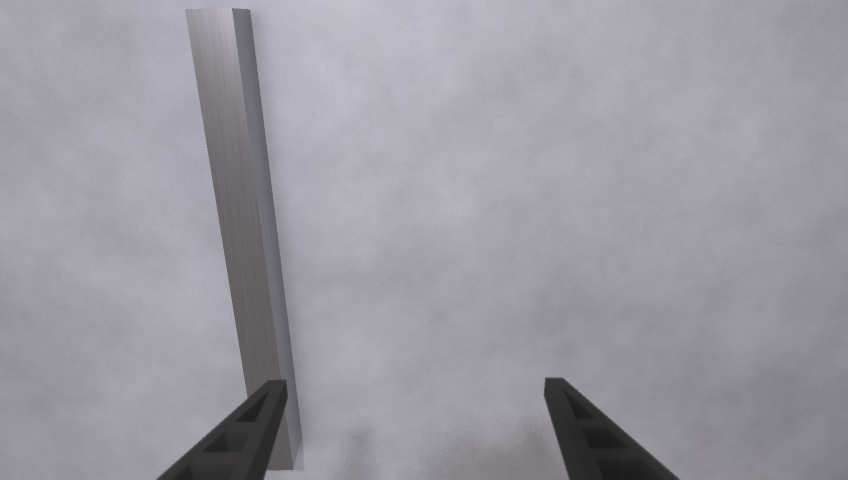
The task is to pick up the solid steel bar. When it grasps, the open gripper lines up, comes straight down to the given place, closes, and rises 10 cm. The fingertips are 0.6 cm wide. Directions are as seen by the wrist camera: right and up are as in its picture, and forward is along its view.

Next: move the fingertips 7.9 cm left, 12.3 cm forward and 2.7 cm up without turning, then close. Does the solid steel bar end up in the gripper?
Yes
